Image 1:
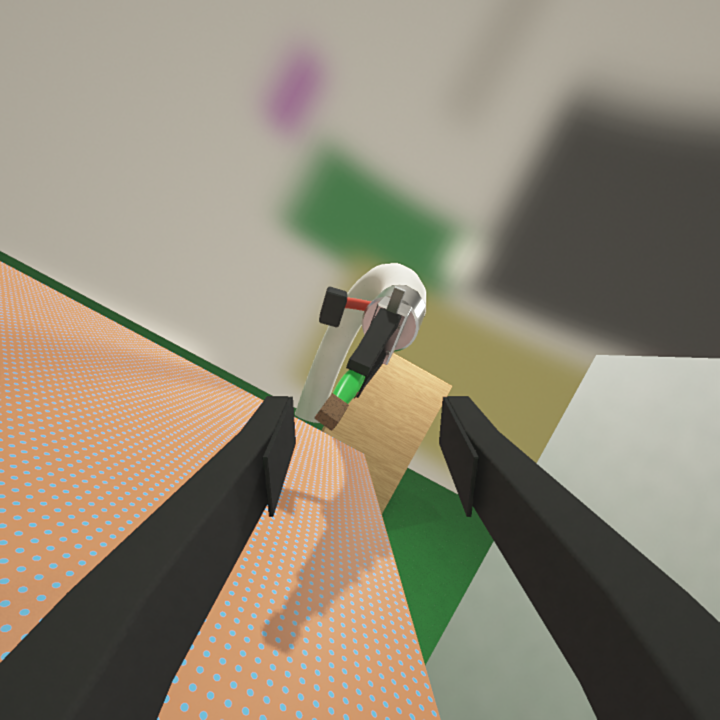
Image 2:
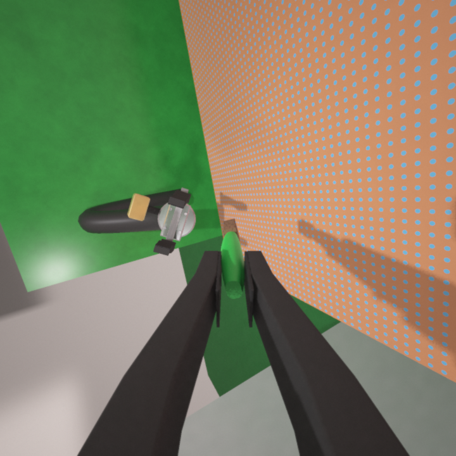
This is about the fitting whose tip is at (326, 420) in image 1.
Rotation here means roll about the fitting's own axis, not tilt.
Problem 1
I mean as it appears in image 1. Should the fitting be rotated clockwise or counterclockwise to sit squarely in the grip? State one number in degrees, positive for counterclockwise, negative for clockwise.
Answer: 14
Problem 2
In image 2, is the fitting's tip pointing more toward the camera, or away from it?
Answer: Away
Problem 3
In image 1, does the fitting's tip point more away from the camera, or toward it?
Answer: Toward
